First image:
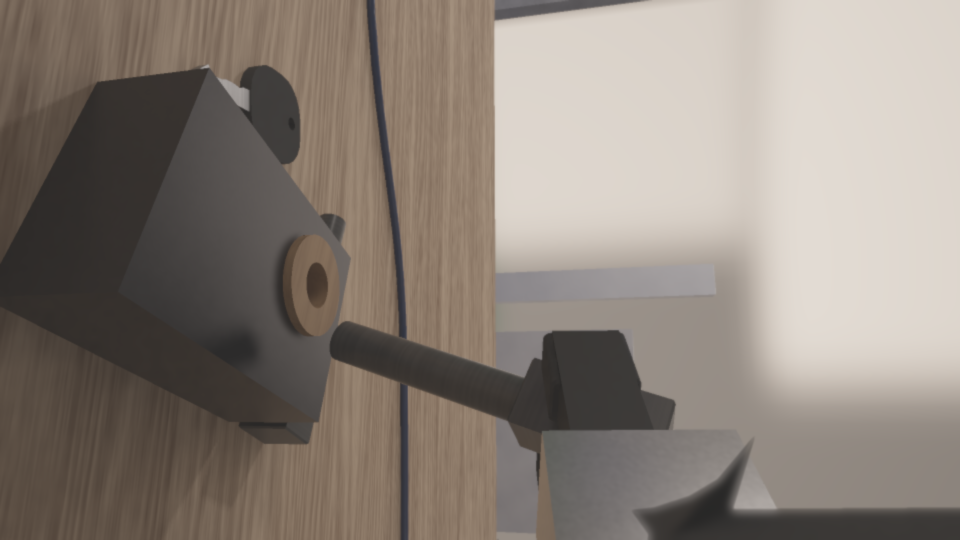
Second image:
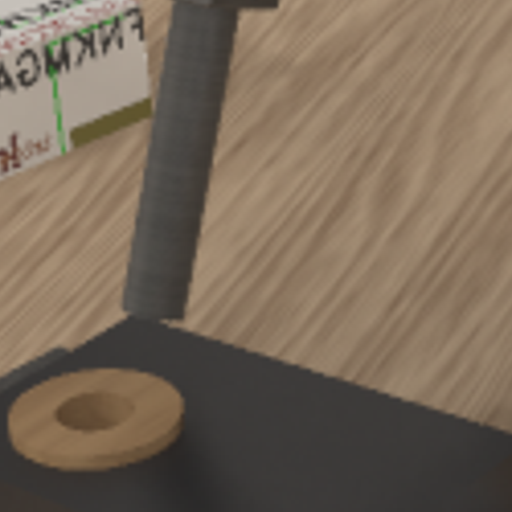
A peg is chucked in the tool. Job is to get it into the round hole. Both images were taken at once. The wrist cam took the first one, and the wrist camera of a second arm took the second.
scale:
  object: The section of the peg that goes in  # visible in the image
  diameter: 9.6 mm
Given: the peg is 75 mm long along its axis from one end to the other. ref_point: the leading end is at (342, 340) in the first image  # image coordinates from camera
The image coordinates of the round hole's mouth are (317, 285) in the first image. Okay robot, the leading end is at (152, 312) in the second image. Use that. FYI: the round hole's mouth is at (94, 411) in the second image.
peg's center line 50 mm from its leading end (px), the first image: (539, 407)
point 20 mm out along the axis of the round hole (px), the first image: (393, 282)
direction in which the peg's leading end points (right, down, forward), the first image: [-0.89, -0.22, 0.40]
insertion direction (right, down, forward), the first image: [-0.98, 0.04, 0.20]
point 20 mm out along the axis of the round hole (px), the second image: (79, 288)
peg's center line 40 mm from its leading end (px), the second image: (199, 47)
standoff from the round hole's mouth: 9 mm
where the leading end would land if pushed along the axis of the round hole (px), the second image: (158, 368)
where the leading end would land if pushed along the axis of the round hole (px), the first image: (306, 341)

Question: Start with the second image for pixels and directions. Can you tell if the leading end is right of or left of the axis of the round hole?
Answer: right

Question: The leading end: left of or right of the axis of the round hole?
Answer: right

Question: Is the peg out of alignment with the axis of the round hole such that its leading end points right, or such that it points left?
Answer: left

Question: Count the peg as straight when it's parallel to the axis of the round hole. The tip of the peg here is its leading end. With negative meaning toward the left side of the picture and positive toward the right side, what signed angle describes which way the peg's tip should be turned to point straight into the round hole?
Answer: +16°

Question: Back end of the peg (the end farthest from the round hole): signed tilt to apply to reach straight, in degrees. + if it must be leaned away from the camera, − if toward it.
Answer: -12°

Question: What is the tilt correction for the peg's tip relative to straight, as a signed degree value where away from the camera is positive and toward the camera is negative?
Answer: +12°

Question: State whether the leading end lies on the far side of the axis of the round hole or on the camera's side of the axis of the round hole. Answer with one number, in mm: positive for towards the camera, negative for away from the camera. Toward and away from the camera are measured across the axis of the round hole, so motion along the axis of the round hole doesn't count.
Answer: -11
